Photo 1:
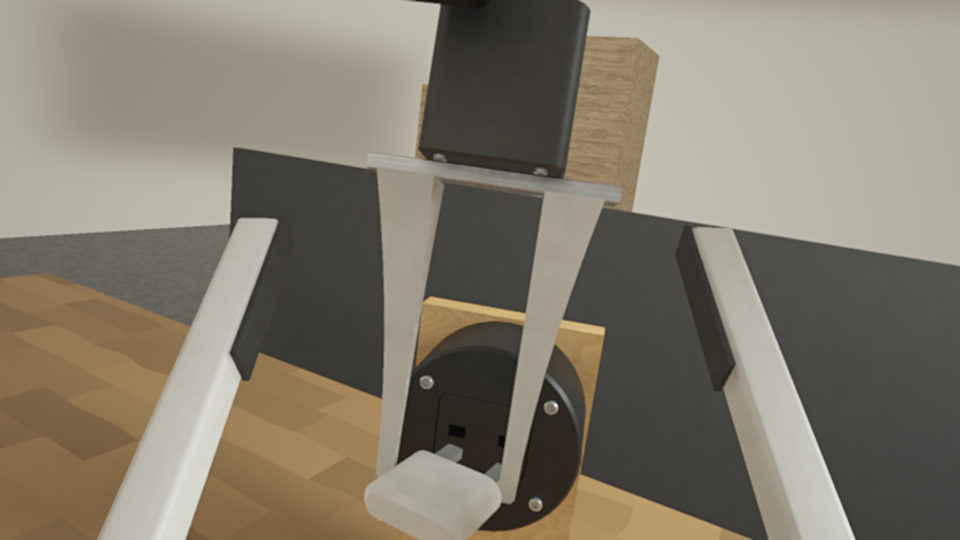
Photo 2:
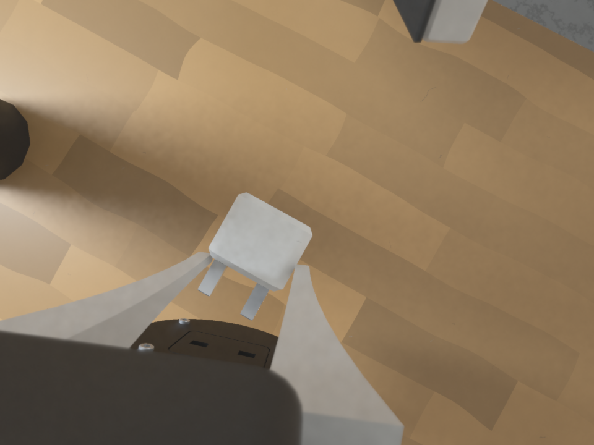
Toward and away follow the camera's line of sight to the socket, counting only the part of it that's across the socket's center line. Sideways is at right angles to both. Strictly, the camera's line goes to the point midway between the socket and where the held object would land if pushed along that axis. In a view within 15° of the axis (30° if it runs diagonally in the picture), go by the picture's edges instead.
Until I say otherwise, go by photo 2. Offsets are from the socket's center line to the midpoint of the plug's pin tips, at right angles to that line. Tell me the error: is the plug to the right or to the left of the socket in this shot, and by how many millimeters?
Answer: To the left, 3.2 millimeters
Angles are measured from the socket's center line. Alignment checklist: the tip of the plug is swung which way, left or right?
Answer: left
